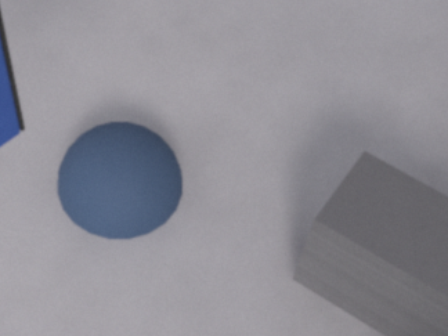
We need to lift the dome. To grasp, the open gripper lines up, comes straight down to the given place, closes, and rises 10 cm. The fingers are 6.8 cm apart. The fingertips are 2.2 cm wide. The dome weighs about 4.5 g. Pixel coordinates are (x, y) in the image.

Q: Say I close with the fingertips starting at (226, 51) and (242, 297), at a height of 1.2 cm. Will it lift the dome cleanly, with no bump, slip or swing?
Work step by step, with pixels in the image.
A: Way in: clear.
Between the pads: nothing. They close 0.6 cm to the side of it.
Answer: No
